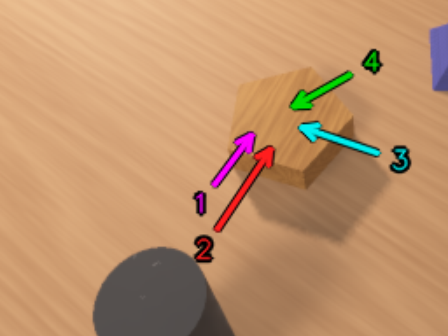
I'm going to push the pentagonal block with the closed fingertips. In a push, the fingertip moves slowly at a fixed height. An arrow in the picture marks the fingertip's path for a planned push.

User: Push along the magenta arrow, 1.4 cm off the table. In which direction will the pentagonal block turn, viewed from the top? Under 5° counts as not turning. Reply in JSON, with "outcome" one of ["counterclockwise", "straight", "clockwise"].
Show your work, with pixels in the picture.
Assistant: The push goes from (214, 184) to (251, 135).
In the picture, it goes mostly up.
The center of mass is at (288, 125).
The push's line passes left of the center of mass.
Pushing up, left of the center of mass, turns it clockwise.
Answer: {"outcome": "clockwise"}
